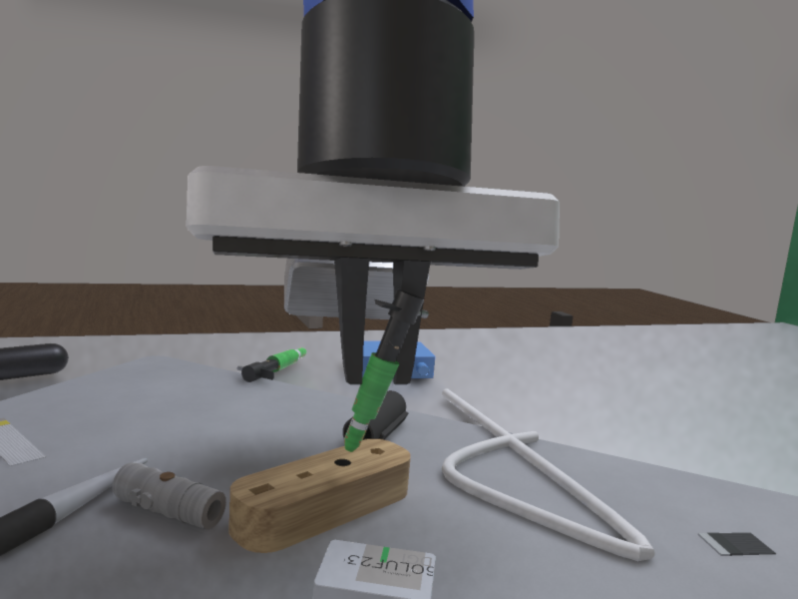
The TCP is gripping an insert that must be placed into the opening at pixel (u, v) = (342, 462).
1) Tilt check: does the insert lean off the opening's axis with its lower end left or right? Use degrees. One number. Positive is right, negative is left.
-17
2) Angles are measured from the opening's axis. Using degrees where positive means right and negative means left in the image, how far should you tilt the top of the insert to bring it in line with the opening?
-17°
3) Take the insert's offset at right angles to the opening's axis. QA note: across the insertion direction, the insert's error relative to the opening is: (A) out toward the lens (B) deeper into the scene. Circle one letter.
A
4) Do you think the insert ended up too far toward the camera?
Yes
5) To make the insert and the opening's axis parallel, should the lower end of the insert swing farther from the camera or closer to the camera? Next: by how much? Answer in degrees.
Farther, 3°
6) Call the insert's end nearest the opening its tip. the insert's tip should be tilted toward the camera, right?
no
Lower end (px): [349, 449]
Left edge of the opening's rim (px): [334, 462]
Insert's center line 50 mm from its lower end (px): [393, 338]
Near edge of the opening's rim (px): [342, 466]
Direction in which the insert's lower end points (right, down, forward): [-0.37, 0.92, 0.11]
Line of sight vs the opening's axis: 64°
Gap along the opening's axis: 11.0 mm
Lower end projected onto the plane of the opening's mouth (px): [347, 474]
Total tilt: 17°
